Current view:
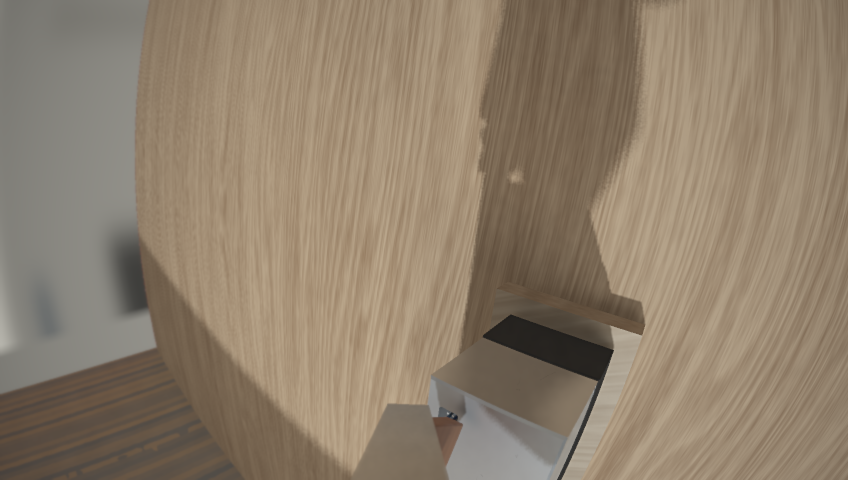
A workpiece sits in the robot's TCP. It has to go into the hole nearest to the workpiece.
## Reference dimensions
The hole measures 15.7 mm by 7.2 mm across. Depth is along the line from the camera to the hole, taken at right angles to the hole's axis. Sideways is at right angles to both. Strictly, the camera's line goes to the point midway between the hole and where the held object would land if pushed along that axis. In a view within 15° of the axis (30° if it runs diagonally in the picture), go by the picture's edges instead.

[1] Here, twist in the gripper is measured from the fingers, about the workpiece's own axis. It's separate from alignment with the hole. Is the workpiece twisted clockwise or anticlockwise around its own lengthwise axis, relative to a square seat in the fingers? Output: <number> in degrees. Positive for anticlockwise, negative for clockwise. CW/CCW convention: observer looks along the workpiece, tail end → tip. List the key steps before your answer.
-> Across its tip, its midline runs from (437, 463) to (454, 420)
Square in the fingers, that would run from (437, 463) to (454, 419)
So it's rolled about 1° clockwise
=> -1

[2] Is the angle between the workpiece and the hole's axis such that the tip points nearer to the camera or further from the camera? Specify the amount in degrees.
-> Further, 30°

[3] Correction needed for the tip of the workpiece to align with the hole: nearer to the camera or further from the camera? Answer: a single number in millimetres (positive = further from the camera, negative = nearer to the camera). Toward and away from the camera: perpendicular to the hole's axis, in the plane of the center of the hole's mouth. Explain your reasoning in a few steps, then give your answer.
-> Tip at (445, 442), hole at (445, 428)
Gap along the axis ≈ 6.9 mm
Pushed straight in, it lands at (458, 430)
Its miss has a component of 7.5 px nearer to the camera
Scale that way ≈ 2.02 px/mm
Offset = 7.5 / 2.02 = 3.7 mm
=> 3.7

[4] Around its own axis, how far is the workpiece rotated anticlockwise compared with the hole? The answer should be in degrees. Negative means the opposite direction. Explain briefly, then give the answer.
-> Across its tip, its midline runs from (437, 463) to (454, 420)
Matched to the hole, that would run from (435, 462) to (456, 420)
So it's rolled about 4° anticlockwise
=> 4
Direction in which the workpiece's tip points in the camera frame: [0.47, 0.39, 0.79]
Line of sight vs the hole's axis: 50°
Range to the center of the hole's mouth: 12.8 cm
